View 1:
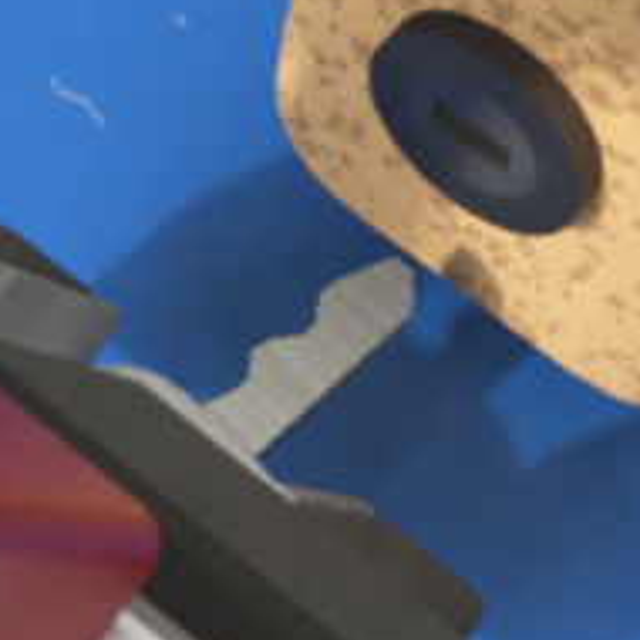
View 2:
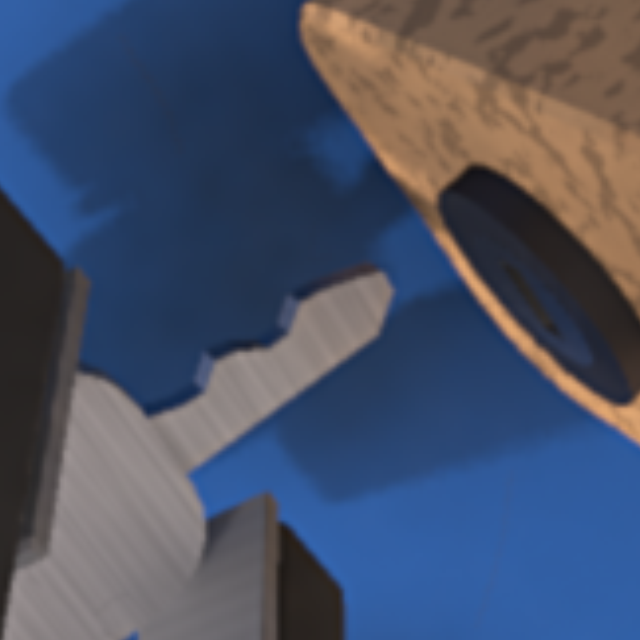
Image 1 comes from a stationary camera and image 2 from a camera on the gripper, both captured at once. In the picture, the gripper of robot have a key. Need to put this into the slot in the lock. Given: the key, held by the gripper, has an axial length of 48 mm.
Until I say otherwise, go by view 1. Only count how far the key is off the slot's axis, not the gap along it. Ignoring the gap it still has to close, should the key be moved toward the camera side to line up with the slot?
Yes
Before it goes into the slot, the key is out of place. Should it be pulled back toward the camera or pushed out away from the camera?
Pulled back
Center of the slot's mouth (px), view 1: (472, 136)
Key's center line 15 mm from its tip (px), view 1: (283, 378)
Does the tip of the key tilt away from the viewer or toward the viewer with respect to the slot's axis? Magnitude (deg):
3° toward
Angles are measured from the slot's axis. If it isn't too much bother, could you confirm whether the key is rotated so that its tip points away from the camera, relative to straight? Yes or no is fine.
No
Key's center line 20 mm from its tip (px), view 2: (185, 418)
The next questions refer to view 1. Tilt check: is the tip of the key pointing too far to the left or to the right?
right
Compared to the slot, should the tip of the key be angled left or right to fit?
Left.
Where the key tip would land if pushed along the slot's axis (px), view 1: (439, 232)
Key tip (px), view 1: (402, 271)
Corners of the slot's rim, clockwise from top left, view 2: (497, 257), (519, 270), (566, 342), (545, 328)
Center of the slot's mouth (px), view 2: (532, 300)
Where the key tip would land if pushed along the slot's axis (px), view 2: (428, 234)
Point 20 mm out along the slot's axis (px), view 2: (338, 474)
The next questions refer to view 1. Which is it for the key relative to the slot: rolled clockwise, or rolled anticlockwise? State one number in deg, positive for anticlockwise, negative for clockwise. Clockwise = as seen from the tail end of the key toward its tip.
0
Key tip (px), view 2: (381, 276)
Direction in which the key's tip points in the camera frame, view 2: [0.81, -0.59, 0.03]
